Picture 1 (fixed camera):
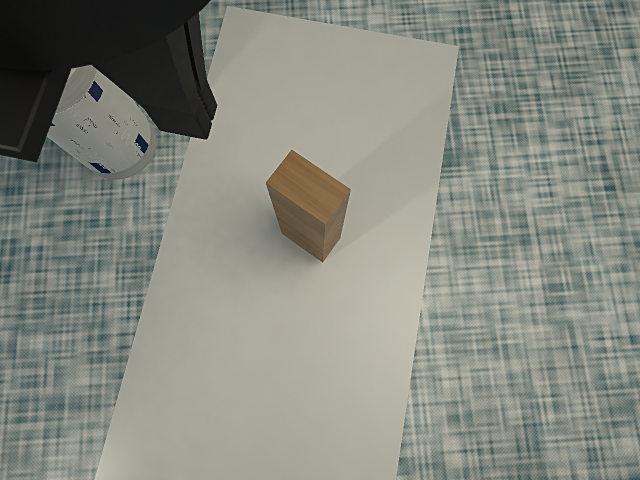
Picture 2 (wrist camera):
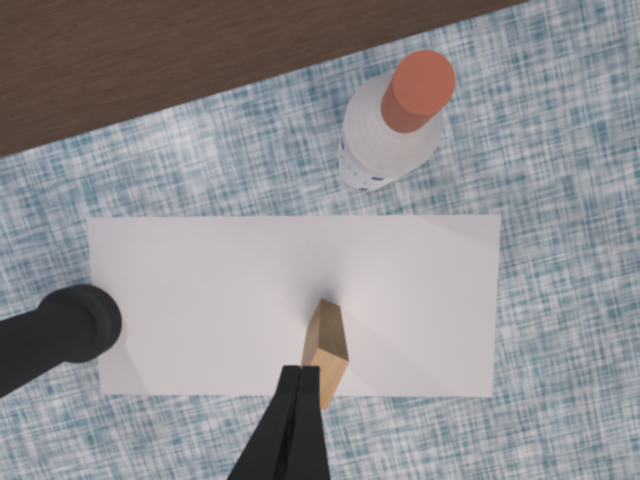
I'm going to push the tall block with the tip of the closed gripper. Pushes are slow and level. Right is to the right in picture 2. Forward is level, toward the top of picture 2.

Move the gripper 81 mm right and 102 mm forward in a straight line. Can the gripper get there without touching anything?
Yes.
